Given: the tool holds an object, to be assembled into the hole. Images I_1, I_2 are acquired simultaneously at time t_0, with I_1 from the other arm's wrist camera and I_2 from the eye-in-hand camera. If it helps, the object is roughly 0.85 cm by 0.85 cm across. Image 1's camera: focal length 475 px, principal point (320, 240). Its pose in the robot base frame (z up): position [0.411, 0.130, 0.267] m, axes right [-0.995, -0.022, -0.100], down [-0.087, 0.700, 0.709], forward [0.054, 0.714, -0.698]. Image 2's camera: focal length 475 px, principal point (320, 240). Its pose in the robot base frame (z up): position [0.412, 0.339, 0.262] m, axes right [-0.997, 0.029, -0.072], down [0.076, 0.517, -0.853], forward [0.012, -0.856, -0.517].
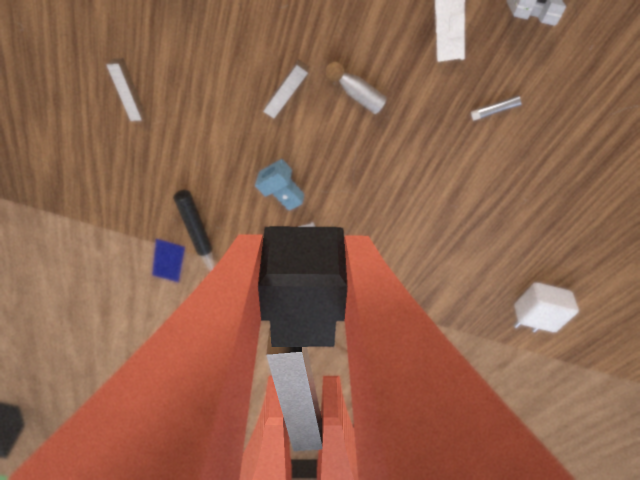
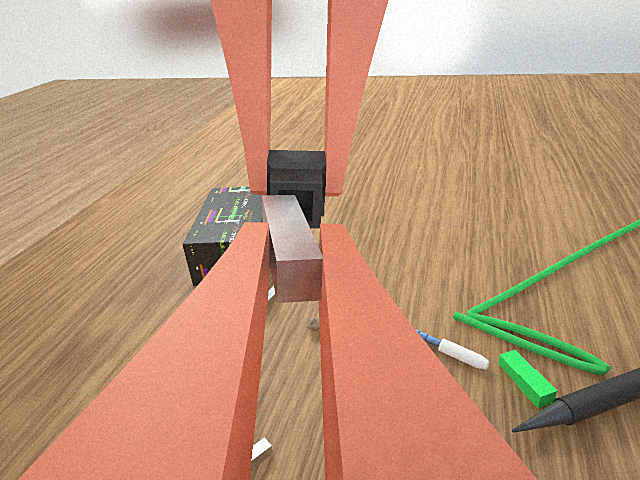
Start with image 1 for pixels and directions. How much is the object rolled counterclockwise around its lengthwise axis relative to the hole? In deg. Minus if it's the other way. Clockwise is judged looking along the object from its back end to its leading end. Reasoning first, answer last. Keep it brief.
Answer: Across its leading end, its midline runs from (267, 341) to (302, 338)
Matched to the hole, that would run from (267, 341) to (302, 338)
So it's rolled about 0°
=> 0
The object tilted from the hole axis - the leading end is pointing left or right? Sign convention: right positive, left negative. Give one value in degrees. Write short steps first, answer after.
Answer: Leading end at (285, 339)
30 mm back along its center line: (302, 413)
If it were straight, that would be at (287, 402)
The difference has a component of 14.6 px right
At about 3.57 px/mm, that's 14.6 / 3.57 = 4.1 mm
Its back end leans asin(4.1 / 30) = 8° that way, so its leading end points left
=> -8
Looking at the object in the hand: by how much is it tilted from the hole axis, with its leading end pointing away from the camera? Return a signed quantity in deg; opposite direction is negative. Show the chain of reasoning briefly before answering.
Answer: Leading end at (285, 339)
30 mm back along its center line: (302, 413)
If it were straight, that would be at (287, 402)
The difference has a component of 12.5 px closer to the camera
At about 3.34 px/mm, that's 12.5 / 3.34 = 3.7 mm
Its back end leans asin(3.7 / 30) = 7° that way, so its leading end points farther from the camera
=> 7
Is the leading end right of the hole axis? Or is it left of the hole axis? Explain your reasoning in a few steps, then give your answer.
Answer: Leading end at (285, 339), hole at (303, 322)
Gap along the axis ≈ 5.4 mm
Pushed straight in, it lands at (284, 325)
Its miss has a component of 19.3 px left
Scale that way ≈ 4.28 px/mm
Offset = 19.3 / 4.28 = 4.5 mm
=> Left
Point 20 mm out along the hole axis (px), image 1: (303, 369)
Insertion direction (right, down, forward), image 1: [0.02, -0.73, -0.68]
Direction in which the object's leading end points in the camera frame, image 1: [-0.12, -0.80, -0.58]
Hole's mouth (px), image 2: (295, 205)
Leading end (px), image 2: (278, 210)
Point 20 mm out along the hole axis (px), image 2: (294, 240)
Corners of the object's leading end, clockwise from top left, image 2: (261, 195), (294, 194), (294, 225), (262, 226)
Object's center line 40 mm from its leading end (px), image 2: (299, 277)
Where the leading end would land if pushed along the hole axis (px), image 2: (279, 202)
